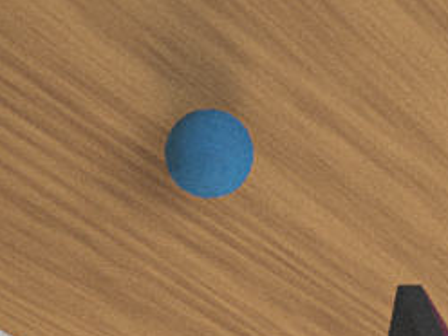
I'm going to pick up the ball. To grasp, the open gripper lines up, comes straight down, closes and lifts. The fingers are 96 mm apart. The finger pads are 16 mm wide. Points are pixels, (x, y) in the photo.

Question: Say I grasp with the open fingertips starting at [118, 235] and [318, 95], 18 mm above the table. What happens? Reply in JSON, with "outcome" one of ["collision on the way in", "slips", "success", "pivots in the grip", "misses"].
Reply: {"outcome": "success"}
